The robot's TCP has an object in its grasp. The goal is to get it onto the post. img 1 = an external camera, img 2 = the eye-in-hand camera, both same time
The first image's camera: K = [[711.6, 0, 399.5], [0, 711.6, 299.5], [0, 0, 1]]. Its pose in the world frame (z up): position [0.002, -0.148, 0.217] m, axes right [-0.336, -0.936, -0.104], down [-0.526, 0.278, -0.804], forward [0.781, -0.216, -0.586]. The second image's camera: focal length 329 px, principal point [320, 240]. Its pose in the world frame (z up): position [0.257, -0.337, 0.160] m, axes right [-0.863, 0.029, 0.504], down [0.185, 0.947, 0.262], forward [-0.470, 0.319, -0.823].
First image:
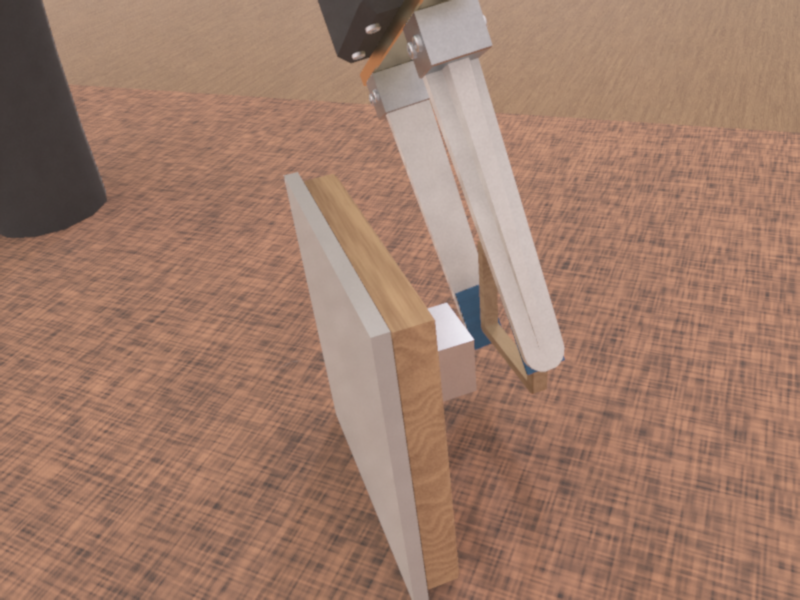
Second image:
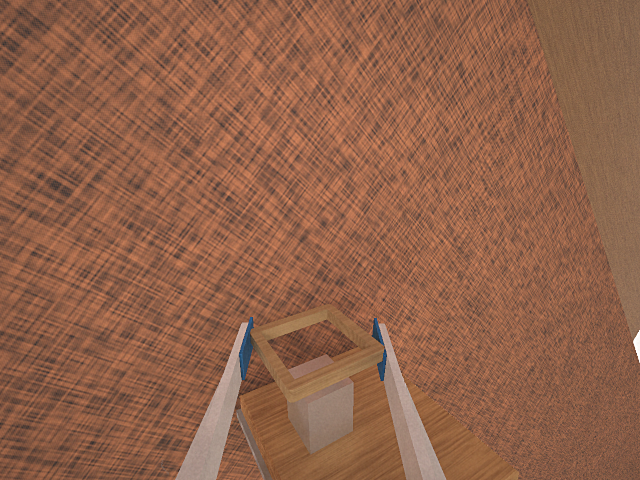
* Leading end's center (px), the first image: [504, 316]
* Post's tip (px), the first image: [461, 346]
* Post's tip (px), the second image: [318, 376]
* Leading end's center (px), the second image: [313, 349]
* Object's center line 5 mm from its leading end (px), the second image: [313, 340]
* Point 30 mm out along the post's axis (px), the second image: [316, 323]
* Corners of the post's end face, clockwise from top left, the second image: [284, 371], [326, 354], [353, 382], [307, 403]
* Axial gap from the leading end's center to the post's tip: 20 mm
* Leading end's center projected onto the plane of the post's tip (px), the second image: [315, 385]
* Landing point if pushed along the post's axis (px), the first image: [456, 331]
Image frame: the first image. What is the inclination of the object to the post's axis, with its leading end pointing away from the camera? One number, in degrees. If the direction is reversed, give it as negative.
0
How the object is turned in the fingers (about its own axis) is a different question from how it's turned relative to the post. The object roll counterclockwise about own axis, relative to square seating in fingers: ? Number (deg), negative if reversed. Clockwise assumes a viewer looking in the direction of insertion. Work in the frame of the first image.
30
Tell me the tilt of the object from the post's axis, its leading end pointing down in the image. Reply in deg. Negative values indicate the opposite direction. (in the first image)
0
